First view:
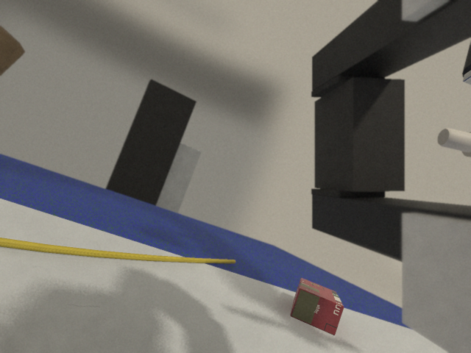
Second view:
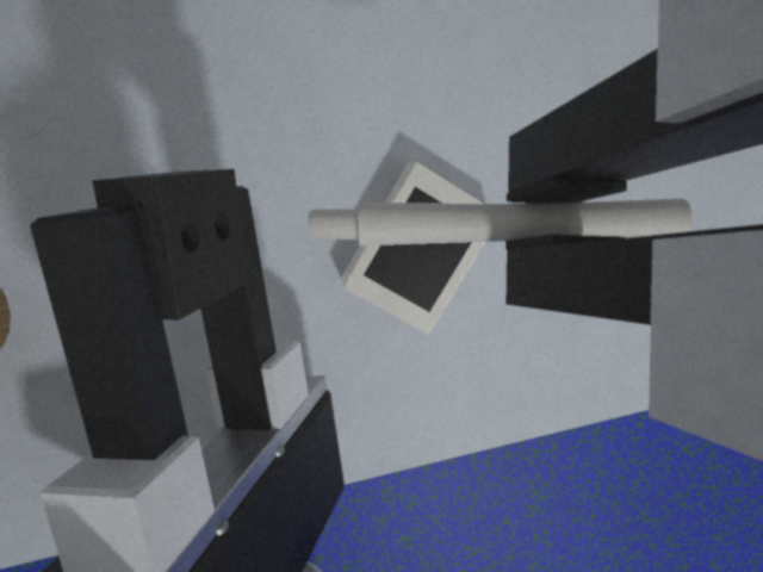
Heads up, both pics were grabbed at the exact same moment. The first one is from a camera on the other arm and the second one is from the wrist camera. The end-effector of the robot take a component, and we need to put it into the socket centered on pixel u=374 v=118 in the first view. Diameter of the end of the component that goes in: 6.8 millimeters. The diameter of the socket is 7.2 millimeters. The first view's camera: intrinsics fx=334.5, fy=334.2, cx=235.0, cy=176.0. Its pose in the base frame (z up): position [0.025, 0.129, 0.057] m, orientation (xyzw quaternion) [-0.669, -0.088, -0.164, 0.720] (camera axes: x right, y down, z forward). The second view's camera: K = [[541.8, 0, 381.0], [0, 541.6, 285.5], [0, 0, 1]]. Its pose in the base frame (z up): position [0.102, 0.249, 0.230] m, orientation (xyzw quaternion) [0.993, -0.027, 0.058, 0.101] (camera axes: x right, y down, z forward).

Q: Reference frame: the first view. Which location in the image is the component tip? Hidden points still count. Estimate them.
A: [443, 136]

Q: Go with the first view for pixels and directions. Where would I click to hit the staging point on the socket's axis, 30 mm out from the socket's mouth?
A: [454, 120]

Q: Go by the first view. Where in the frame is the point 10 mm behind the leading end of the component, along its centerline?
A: [468, 142]

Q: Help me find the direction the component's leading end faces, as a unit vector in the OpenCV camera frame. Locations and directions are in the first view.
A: [-0.98, -0.21, -0.08]

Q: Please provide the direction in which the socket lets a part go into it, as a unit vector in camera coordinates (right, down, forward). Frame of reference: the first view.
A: [-0.99, 0.00, -0.12]

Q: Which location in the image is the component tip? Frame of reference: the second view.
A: [310, 224]

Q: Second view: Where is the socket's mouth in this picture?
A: [190, 237]

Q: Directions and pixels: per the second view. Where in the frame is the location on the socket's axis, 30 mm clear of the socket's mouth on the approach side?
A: [314, 235]

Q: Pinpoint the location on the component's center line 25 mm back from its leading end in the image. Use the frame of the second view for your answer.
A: [421, 223]

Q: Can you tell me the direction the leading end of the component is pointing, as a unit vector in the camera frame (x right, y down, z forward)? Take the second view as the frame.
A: [-1.00, 0.01, 0.03]

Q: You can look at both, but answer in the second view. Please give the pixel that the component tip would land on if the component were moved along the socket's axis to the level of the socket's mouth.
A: [203, 226]

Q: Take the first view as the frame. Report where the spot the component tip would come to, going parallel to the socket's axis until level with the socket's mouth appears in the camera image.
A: [371, 135]

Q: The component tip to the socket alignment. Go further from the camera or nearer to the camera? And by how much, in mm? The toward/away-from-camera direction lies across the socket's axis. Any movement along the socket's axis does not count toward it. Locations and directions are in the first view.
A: 0.7 mm nearer

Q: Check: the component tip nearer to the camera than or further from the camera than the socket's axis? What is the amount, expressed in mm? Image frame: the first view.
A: 0.7 mm further

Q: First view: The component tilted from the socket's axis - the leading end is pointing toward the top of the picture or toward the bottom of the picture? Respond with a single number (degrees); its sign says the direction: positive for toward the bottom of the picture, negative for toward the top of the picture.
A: -11

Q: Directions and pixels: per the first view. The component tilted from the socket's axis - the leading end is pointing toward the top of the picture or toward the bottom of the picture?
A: Up

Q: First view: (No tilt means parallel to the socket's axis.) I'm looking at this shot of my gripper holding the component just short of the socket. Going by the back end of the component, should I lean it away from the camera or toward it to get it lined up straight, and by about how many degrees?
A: Away from the camera, 4°
